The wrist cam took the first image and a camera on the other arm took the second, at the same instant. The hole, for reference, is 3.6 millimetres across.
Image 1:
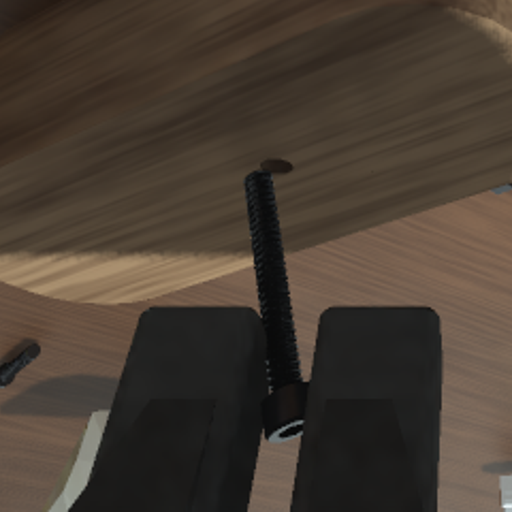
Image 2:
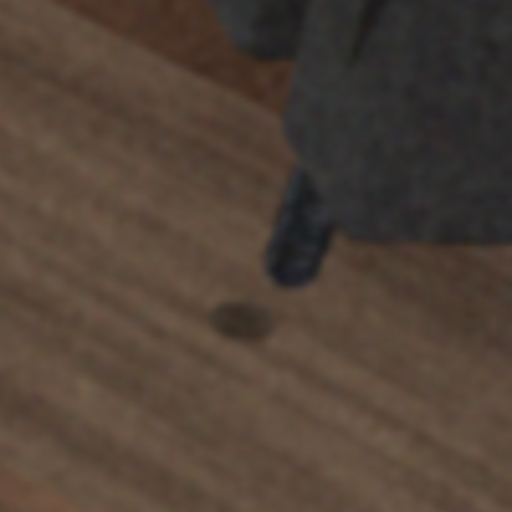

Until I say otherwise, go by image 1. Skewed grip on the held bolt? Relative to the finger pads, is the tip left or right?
Left

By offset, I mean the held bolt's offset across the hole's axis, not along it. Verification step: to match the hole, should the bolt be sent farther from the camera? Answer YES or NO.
YES

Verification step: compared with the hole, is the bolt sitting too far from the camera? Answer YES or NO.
NO

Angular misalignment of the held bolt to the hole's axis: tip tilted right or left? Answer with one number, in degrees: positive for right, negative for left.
-19

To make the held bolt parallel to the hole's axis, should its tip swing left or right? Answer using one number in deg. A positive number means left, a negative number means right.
-19
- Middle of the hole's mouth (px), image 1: (276, 166)
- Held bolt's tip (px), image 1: (257, 176)
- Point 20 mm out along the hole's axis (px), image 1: (231, 392)
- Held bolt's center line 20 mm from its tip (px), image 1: (288, 398)
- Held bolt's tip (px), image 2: (290, 268)
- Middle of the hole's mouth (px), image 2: (242, 320)
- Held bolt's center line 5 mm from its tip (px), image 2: (310, 207)
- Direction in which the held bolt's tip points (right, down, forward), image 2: [-0.17, 0.65, 0.74]
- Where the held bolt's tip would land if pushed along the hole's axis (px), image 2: (284, 304)
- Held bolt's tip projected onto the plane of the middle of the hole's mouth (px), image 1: (262, 155)
